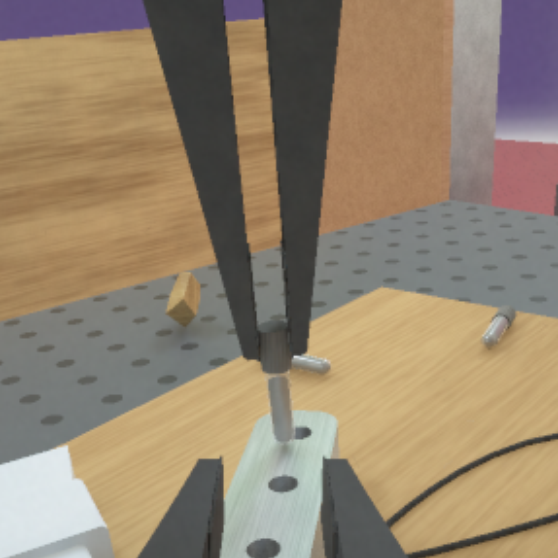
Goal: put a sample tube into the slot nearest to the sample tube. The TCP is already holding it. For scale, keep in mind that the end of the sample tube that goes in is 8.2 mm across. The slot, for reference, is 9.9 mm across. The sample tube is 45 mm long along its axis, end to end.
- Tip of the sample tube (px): (284, 443)
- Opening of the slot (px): (298, 432)
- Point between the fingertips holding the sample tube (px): (274, 349)
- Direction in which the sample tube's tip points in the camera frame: [0.10, 0.87, 0.48]
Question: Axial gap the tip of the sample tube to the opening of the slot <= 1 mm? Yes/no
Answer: Yes
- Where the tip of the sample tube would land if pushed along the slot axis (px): (284, 444)
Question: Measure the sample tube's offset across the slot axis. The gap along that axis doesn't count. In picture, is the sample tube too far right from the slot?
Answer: No
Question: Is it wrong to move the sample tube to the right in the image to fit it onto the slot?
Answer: No
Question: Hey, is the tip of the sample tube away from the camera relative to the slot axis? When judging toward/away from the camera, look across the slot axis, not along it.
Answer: No
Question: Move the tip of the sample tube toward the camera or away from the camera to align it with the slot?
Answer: Away
